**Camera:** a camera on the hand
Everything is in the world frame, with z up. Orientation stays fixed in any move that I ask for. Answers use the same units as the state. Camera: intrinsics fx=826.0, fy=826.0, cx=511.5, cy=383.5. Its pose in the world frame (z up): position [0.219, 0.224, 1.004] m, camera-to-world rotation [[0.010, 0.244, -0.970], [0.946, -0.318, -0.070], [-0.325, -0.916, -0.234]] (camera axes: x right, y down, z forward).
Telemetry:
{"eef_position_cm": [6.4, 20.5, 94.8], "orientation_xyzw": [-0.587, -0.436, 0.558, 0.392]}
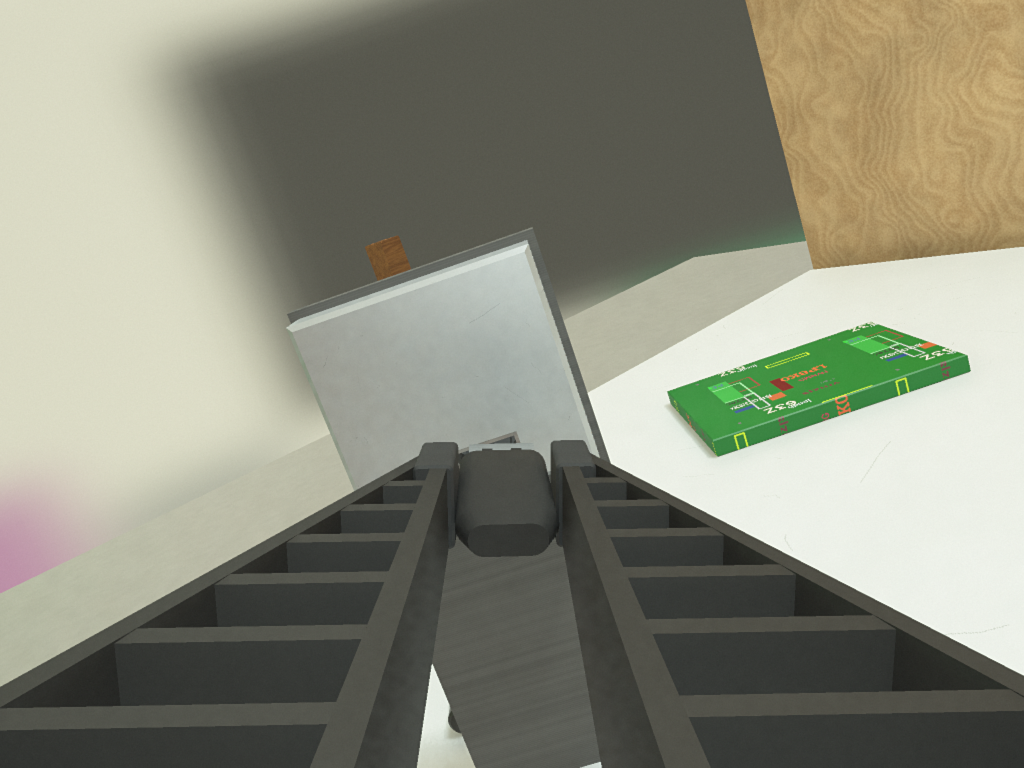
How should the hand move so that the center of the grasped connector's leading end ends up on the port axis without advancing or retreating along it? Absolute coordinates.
[6.4, 20.0, 94.5]
